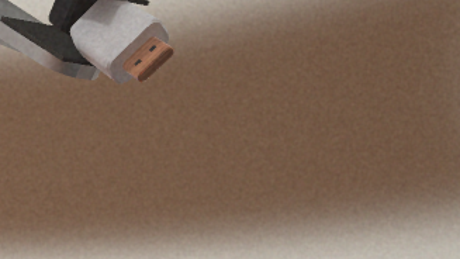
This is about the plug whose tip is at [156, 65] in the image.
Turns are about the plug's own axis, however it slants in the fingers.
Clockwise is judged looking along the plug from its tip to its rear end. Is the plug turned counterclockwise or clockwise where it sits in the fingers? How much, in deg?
28.3° clockwise
